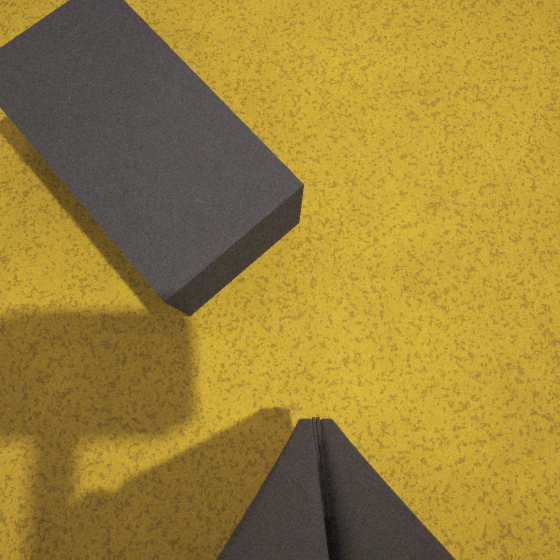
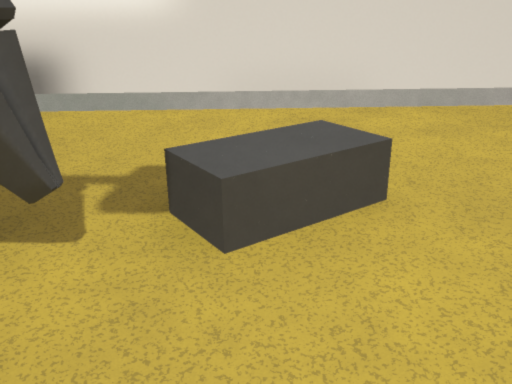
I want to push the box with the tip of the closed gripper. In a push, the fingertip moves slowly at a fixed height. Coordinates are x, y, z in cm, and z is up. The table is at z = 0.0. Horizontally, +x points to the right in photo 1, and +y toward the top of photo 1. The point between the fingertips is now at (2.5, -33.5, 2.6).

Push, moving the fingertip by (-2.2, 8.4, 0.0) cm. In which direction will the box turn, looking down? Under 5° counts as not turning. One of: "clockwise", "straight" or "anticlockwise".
anticlockwise

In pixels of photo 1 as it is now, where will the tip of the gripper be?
(243, 170)

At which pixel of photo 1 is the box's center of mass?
(147, 152)
